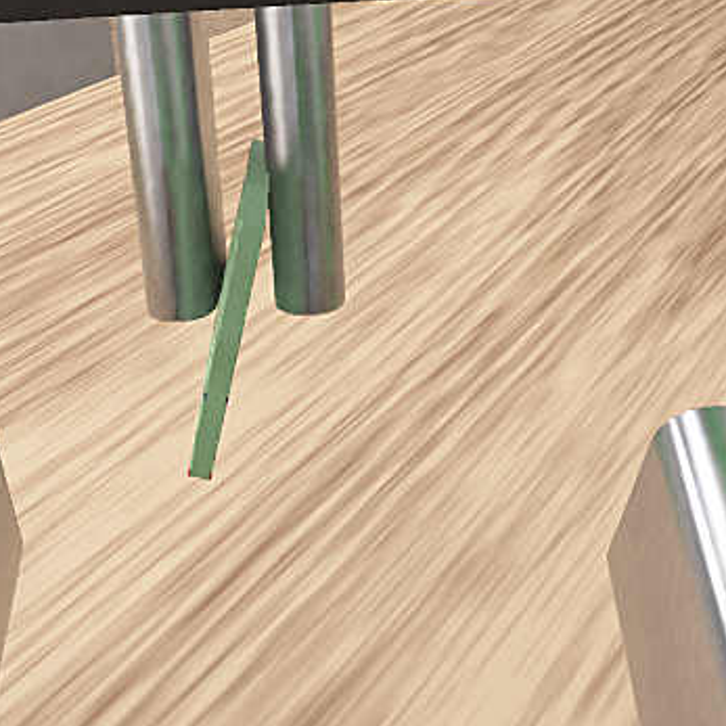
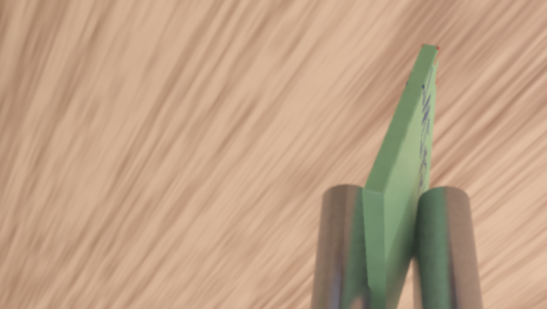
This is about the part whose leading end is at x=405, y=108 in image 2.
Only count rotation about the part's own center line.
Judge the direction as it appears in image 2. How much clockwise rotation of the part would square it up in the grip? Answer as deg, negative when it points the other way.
-16
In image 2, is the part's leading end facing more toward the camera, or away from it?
Toward
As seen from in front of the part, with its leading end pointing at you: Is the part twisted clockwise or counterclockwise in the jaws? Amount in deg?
16 degrees clockwise
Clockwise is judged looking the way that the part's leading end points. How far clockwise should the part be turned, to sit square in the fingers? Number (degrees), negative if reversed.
16
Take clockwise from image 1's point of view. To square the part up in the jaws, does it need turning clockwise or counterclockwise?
Counterclockwise
